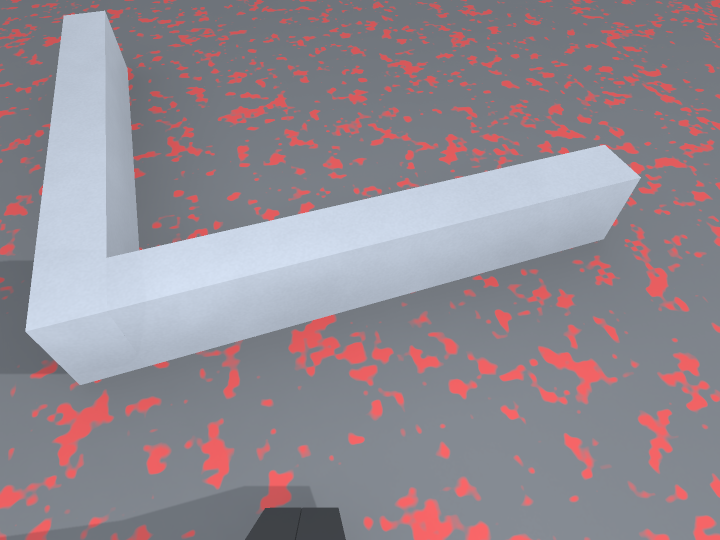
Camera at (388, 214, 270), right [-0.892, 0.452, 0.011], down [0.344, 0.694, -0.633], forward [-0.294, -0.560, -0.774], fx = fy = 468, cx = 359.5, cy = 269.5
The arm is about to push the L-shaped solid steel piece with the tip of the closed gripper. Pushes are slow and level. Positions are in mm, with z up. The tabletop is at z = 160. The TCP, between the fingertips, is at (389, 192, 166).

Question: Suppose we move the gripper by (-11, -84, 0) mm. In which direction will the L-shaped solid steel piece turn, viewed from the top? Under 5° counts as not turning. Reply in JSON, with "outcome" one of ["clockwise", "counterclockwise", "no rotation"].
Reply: {"outcome": "no rotation"}

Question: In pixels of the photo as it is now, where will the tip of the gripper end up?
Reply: (231, 233)

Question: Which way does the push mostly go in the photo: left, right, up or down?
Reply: up
